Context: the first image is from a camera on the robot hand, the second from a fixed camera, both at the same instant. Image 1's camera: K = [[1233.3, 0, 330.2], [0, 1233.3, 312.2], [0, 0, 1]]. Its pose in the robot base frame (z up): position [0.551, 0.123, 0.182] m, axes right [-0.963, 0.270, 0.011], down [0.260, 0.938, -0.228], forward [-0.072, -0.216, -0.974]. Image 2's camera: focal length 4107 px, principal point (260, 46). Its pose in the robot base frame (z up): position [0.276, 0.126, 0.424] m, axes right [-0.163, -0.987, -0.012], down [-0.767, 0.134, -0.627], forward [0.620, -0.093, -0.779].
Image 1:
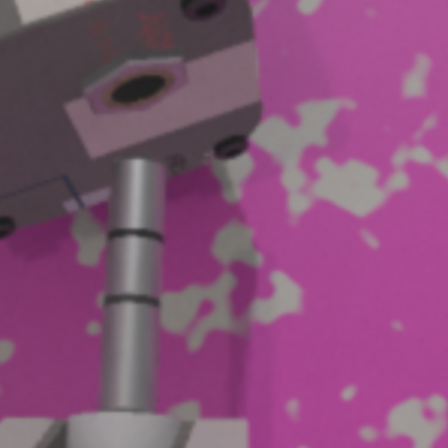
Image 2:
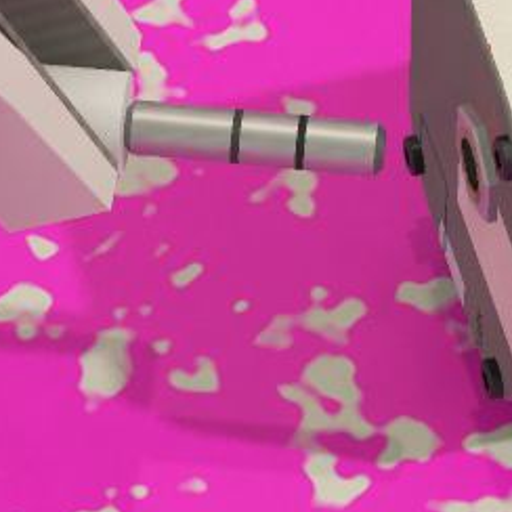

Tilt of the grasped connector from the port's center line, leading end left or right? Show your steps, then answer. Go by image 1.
Leading end at (139, 161)
30 mm back along its center line: (126, 421)
If it were straight, that would be at (226, 404)
The difference has a component of 99.8 px left
At about 9.27 px/mm, that's 99.8 / 9.27 = 10.8 mm
Its back end leans asin(10.8 / 30) = 21° that way, so its leading end points right
Answer: right
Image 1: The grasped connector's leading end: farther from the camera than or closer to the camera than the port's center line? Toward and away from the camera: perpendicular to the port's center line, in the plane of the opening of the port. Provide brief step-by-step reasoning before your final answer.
Image 1: leading end at (139, 161), port at (138, 89)
Image 2: leading end at (384, 150), port at (470, 164)
Let g be the gap along the axis, d the offset away from image 1's camera, and s the offset to the right in image 1
s ≈ -2.8 mm
In image 1 it looks 7.6 mm out along the axis: 0.91 g + 0.42 d = 7.6
In image 2 it looks -3.7 mm across the axis (down is positive): 0.58 d + 0.81 s = -3.7
Solving: g = 9.5 mm, d = -2.5 mm
Answer: closer
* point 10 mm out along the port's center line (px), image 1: (165, 164)
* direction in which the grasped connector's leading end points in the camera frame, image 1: [0.01, -0.97, 0.24]
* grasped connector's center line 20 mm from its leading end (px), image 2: (211, 134)
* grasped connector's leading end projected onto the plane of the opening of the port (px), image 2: (464, 133)
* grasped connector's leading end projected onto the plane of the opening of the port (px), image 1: (112, 87)
